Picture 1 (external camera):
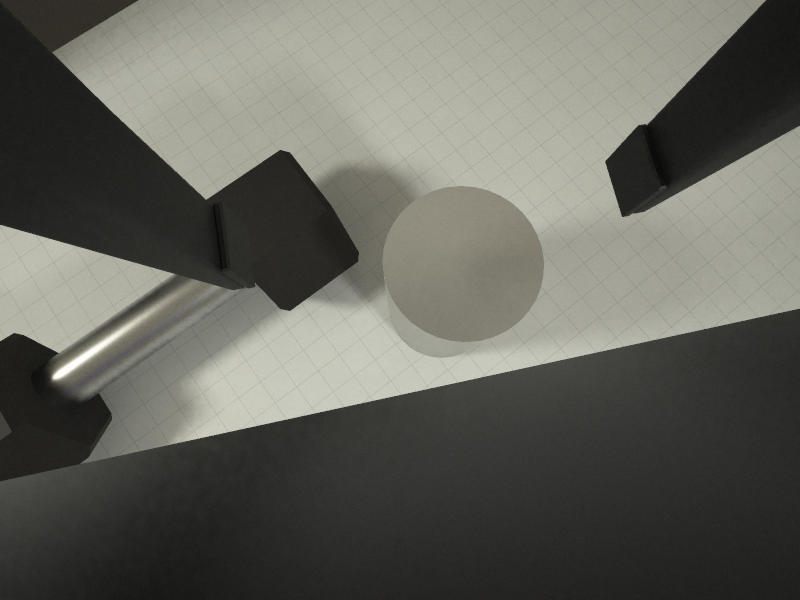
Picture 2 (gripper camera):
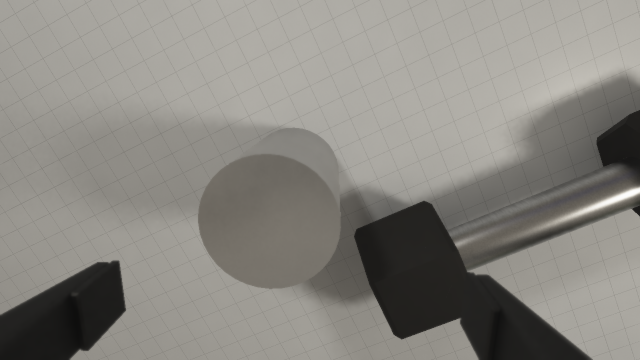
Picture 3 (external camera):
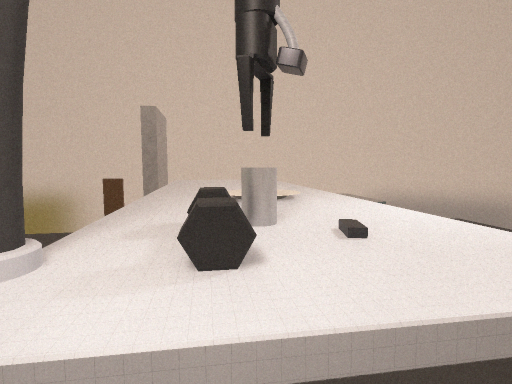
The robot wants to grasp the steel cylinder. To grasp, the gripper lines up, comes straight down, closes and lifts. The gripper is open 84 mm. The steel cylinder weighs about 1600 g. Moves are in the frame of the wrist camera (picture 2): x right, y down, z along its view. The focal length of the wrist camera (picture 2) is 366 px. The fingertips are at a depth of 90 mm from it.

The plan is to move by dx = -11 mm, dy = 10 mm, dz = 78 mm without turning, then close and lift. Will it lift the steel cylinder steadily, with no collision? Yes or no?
No

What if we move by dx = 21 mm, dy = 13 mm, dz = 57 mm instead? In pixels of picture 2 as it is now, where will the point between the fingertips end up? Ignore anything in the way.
(352, 280)

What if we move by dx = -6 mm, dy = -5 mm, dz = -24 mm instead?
(247, 302)

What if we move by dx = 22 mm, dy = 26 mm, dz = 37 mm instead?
(360, 333)

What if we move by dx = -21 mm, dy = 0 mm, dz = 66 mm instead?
(253, 244)

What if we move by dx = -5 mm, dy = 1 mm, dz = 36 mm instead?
(285, 262)

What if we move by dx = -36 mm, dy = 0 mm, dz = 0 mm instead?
(145, 291)
